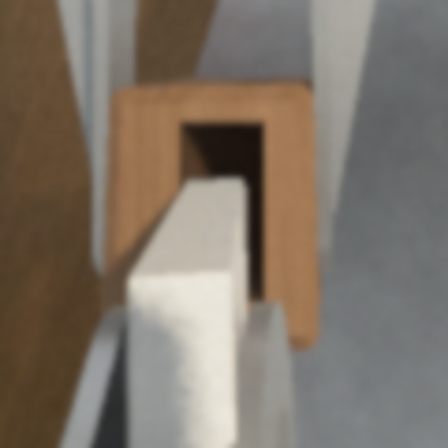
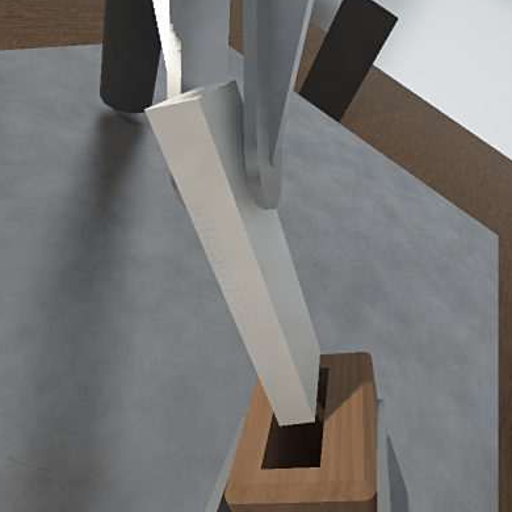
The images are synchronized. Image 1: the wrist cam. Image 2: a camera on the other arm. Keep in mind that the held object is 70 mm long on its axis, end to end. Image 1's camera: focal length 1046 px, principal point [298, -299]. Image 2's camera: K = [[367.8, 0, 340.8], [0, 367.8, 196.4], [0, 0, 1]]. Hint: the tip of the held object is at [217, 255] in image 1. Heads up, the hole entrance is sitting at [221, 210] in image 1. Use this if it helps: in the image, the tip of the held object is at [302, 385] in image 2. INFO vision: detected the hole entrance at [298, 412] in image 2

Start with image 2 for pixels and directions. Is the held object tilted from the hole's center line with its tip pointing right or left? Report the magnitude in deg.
right, 3°
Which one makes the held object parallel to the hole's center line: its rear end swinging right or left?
right
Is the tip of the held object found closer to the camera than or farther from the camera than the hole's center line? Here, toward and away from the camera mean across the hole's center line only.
farther
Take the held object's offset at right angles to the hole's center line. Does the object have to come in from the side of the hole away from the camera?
Yes
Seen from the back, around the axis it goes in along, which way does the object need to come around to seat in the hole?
Clockwise
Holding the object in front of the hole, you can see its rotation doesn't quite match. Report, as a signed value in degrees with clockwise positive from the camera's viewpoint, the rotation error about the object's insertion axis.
-2 degrees
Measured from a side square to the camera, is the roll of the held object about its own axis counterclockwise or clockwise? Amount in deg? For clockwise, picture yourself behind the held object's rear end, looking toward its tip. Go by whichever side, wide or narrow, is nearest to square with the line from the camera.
clockwise, 23°
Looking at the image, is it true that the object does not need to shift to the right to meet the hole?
Yes
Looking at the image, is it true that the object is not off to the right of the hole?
No
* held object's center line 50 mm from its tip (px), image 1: [196, 348]
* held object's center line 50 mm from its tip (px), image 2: [235, 201]
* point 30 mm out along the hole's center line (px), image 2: [270, 312]
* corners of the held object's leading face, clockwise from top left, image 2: [291, 355], [320, 350], [314, 421], [279, 426]
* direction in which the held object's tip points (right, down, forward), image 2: [0.20, 0.89, 0.41]
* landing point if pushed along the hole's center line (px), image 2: [303, 391]
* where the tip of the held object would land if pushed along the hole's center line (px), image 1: [218, 252]
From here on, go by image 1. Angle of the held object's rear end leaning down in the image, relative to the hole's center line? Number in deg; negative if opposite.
0
